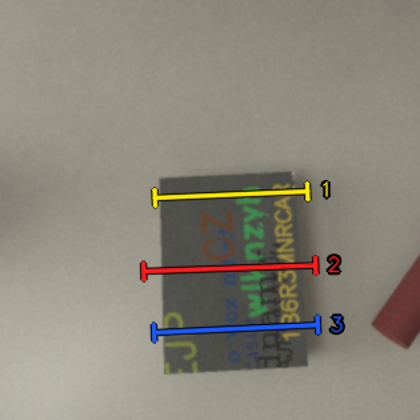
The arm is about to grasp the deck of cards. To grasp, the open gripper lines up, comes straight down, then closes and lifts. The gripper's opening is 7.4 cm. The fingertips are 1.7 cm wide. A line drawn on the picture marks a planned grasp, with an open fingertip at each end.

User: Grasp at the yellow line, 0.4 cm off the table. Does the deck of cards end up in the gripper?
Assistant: Yes
